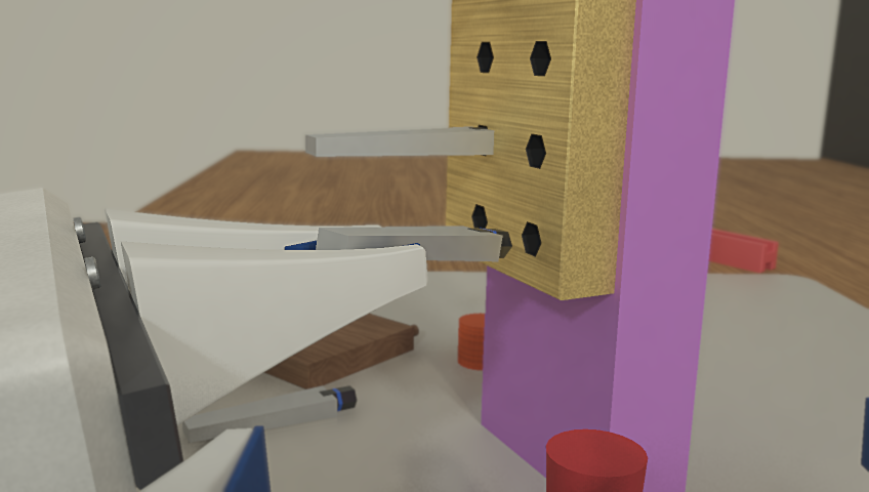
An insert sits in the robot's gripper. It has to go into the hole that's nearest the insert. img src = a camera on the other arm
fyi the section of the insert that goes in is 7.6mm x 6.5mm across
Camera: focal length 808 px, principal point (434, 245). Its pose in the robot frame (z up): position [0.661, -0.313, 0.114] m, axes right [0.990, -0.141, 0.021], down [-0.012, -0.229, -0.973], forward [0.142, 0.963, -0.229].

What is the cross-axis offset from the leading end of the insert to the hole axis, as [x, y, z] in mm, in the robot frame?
[1.4, -4.3, 1.6]

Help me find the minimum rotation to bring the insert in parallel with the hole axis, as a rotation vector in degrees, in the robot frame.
[3, -9, -22]

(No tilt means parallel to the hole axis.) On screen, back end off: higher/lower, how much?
Higher, 3°

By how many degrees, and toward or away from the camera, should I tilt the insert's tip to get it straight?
24 degrees, toward the camera.

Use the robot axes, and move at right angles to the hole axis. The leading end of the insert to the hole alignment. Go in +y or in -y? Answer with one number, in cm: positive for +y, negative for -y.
-0.43

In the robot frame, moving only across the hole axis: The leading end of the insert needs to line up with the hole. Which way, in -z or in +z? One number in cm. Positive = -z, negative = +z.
-0.16

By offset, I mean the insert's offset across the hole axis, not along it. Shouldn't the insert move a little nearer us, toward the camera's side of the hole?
Yes

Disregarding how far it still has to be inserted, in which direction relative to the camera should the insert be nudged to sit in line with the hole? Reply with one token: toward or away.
toward
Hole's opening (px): (531, 239)
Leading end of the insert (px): (500, 243)
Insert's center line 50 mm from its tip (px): (350, 243)
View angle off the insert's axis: 36°
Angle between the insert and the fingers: 27°
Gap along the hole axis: 0.58 cm
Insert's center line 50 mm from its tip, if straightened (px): (300, 262)
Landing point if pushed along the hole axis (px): (520, 241)
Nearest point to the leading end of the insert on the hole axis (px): (510, 241)
